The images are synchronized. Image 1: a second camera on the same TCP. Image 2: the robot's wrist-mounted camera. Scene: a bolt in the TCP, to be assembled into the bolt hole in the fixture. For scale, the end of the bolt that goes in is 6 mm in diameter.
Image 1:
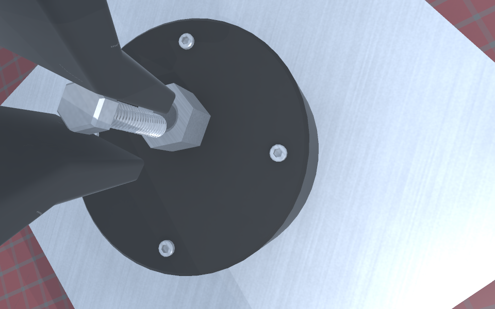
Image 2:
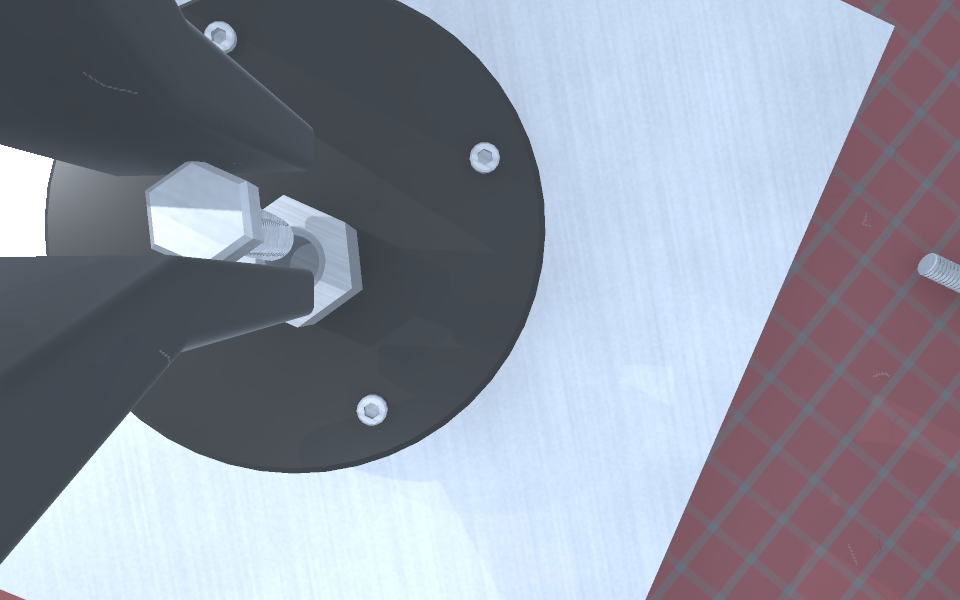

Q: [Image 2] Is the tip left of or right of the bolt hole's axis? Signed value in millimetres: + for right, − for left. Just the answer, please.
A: -1.8
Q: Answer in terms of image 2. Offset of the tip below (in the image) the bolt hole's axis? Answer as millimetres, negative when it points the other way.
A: -2.8
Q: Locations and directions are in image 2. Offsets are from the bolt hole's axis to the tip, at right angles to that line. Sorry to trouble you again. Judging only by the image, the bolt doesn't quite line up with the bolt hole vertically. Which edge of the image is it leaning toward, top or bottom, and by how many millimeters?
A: Top, 2.8 mm
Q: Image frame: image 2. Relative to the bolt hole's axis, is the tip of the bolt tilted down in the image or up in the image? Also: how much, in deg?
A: 0°
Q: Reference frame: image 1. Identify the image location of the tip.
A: (156, 126)
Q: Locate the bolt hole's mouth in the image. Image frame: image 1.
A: (162, 115)
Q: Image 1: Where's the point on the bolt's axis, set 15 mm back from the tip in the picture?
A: (118, 115)
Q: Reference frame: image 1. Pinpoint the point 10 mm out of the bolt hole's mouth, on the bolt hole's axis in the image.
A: (139, 107)
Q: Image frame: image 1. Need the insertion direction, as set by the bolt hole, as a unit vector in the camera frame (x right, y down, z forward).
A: [0.29, 0.08, 0.95]
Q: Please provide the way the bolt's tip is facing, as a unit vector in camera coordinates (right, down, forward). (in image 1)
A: [0.29, 0.08, 0.95]
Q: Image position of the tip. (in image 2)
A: (271, 238)
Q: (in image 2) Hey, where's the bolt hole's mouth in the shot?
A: (290, 261)
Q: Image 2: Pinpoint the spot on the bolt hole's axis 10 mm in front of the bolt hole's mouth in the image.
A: (271, 256)
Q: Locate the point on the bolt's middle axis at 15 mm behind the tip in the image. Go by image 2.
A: (235, 226)
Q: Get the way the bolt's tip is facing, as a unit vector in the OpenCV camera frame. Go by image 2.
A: [-0.05, 0.00, 1.00]
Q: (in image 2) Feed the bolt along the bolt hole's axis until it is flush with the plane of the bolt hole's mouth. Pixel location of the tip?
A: (277, 240)
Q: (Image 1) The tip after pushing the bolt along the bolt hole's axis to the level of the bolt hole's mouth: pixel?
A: (162, 128)
